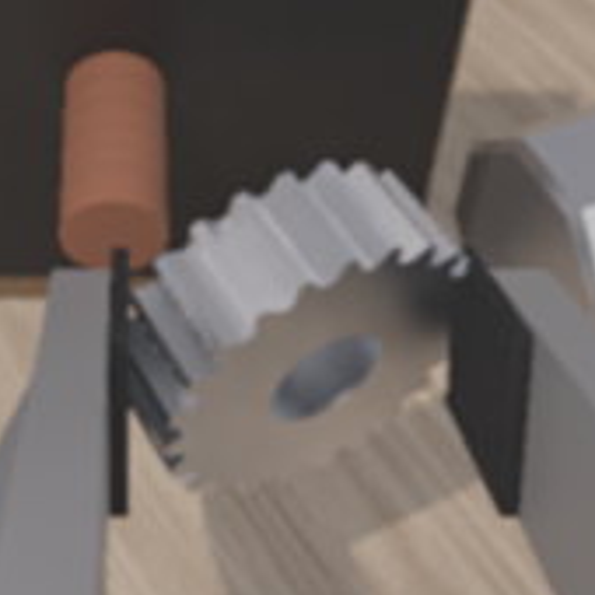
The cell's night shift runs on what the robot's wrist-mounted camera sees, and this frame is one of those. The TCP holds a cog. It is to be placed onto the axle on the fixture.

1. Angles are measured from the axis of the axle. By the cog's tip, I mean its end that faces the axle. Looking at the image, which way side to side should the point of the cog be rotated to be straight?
Right
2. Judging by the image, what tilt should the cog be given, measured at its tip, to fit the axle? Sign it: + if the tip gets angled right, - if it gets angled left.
27°
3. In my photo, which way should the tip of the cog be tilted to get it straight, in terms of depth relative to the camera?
Away from the camera
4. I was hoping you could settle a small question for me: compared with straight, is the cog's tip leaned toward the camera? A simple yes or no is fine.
Yes
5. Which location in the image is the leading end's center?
(265, 293)
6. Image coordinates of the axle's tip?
(113, 237)
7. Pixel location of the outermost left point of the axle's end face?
(60, 239)
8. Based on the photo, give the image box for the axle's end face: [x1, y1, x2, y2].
[60, 201, 167, 271]
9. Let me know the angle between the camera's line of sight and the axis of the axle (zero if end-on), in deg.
49
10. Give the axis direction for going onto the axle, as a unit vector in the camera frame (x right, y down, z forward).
[0.00, -0.72, 0.69]
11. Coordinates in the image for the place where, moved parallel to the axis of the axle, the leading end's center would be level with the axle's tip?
(260, 232)
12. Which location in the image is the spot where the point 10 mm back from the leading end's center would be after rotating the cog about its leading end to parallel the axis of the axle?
(272, 383)
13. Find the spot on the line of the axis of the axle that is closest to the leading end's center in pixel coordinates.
(113, 298)
